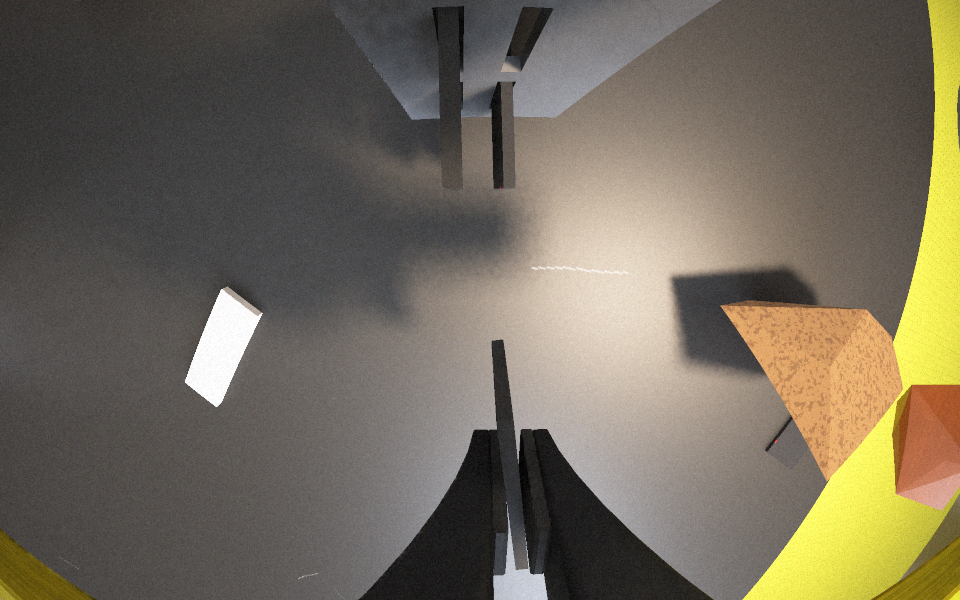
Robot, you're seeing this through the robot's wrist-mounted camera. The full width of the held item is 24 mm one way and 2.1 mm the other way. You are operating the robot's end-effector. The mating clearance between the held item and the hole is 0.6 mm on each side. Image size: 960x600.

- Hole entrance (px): [521, 46]
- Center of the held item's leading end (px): [500, 372]
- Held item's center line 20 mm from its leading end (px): [512, 474]
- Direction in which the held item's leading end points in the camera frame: [-0.12, -0.94, -0.31]
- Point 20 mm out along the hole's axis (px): [526, 192]
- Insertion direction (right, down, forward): [-0.03, -0.97, -0.26]
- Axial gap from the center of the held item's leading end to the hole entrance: 45 mm
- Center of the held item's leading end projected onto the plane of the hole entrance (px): [493, 47]
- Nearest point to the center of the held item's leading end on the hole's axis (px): [526, 374]
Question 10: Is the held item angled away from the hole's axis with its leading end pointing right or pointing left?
Left
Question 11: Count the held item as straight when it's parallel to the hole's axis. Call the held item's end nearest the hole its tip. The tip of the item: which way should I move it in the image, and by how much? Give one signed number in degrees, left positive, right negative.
-5°
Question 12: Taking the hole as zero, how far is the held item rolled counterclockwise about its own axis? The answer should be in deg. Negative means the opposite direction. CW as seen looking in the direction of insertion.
3
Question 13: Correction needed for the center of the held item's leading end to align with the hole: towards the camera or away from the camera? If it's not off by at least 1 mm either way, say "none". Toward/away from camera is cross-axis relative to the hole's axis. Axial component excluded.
none
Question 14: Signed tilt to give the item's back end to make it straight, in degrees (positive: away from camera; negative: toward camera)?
-4°
